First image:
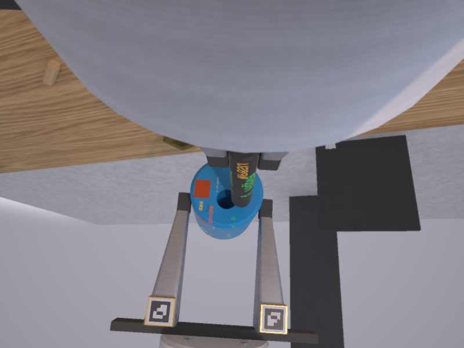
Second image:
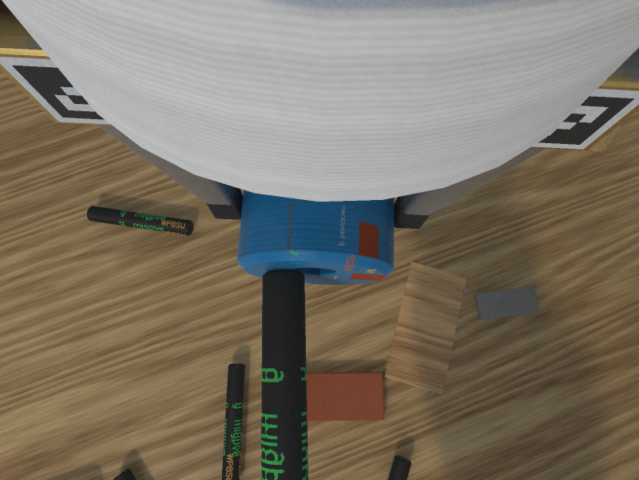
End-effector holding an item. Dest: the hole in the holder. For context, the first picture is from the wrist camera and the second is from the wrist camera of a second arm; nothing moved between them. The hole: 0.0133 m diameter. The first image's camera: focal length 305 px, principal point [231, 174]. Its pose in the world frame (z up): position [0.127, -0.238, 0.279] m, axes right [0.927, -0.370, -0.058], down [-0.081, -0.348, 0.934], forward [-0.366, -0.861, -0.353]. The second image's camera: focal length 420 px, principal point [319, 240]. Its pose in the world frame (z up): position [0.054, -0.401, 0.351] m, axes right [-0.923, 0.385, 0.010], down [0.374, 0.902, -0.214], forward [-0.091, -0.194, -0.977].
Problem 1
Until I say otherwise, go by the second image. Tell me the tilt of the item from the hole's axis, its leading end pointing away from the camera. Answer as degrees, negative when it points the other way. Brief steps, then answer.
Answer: If it were straight, the item would be seen about 81° from end-on
It's seen about 80° from end-on
Its tail end leans 81 - 80 = 1° closer to the camera, so its leading end points farther from the camera
=> 1
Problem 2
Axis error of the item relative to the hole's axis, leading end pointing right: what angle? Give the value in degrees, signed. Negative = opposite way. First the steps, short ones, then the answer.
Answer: Leading end at [283, 272]
50 mm back along its center line: [284, 448]
If it were straight, that would be at [271, 447]
The difference has a component of 13.2 px right
At about 3.56 px/mm, that's 13.2 / 3.56 = 3.7 mm
Its tail end leans asin(3.7 / 50) = 4° that way, so its leading end points left
=> -4
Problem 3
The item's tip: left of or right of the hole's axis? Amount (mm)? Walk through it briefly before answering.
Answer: Leading end at [283, 272], hole at [314, 271]
Gap along the axis ≈ 0.6 mm
Pushed straight in, it lands at [283, 270]
Its miss has a component of 31.1 px left
Scale that way ≈ 3.23 px/mm
Offset = 31.1 / 3.23 = 9.6 mm
=> 9.6 mm left
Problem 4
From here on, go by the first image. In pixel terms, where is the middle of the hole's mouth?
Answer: [226, 198]
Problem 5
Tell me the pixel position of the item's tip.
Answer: [241, 198]
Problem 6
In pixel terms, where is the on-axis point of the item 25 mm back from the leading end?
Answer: [241, 188]
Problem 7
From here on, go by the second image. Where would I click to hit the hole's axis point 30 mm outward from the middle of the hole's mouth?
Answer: [309, 373]
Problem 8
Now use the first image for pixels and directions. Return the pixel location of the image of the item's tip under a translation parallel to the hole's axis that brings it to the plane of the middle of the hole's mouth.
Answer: [241, 198]
